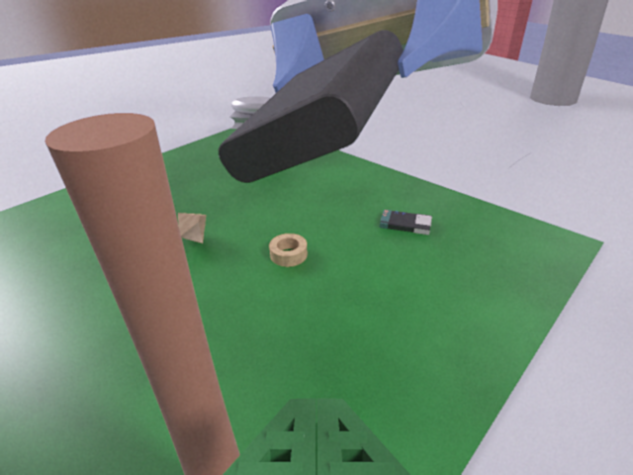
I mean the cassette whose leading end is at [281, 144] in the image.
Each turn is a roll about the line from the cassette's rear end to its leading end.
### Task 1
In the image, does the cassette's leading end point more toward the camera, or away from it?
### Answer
toward
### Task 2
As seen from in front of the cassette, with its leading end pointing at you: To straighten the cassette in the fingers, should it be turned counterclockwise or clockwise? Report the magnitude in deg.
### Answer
clockwise, 14°
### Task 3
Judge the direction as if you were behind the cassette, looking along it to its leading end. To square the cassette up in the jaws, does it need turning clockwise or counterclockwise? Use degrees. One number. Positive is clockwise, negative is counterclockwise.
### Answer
-14
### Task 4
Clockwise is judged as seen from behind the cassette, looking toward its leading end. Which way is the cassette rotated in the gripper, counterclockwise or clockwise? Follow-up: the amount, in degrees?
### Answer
clockwise, 14°
